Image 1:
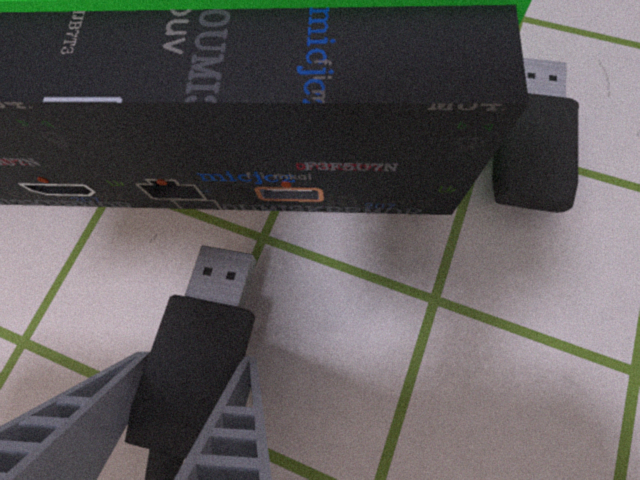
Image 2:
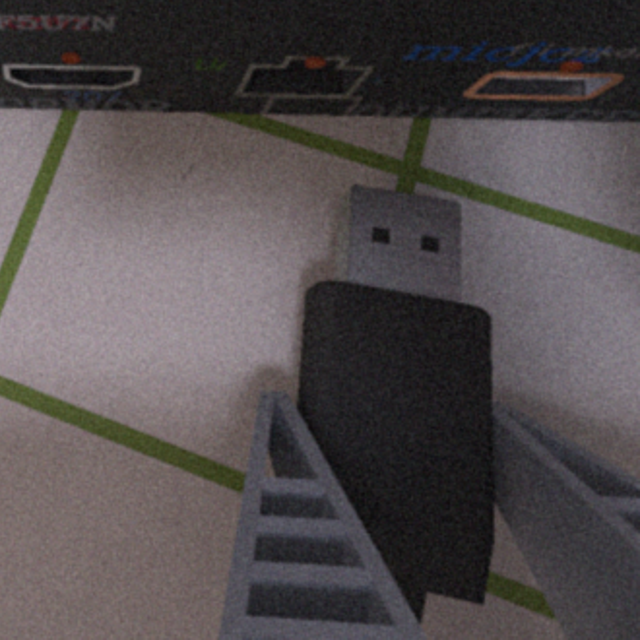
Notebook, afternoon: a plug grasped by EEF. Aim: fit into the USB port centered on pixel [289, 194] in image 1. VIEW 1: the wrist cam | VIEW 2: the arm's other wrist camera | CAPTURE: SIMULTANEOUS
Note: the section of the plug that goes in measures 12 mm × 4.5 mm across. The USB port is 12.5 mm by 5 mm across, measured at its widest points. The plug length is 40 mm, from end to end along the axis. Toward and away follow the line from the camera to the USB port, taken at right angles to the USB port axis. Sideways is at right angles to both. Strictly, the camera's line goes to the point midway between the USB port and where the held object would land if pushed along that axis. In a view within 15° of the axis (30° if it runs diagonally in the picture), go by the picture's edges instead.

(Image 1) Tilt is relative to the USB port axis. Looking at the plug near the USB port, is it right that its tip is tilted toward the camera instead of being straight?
No
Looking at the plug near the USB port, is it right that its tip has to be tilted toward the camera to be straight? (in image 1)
Yes
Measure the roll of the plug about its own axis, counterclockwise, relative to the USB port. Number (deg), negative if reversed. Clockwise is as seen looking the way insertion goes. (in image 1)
0
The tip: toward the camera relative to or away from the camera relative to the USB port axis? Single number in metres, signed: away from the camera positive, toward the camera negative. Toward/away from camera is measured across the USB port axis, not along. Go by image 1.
+0.0098
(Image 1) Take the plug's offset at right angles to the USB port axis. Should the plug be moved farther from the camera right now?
No
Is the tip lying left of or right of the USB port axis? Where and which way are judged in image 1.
left
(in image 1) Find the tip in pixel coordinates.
[229, 252]
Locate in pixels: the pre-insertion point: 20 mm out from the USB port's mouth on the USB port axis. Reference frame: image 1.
[282, 286]
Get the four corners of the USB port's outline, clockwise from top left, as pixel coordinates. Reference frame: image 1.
[258, 188], [317, 190], [319, 199], [263, 198]
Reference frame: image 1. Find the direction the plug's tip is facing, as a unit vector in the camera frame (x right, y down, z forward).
[0.20, -0.91, 0.36]
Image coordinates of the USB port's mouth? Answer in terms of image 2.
[541, 86]
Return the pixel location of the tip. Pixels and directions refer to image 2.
[398, 199]
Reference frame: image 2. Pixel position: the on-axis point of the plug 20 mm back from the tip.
[393, 372]
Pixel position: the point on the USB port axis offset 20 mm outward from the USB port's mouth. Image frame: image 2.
[571, 264]
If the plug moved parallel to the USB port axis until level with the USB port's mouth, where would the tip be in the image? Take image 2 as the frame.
[388, 107]
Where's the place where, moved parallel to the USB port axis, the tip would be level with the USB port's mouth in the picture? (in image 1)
[235, 205]
